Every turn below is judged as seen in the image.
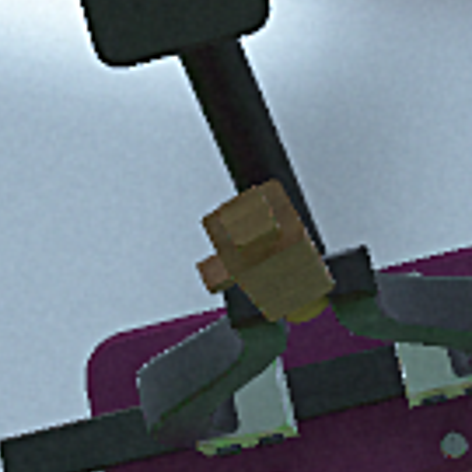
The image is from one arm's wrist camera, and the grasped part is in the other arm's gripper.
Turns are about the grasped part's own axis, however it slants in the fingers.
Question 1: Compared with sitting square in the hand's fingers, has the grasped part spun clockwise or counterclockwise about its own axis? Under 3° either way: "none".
counterclockwise

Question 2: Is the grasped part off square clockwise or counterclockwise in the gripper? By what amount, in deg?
counterclockwise, 15°
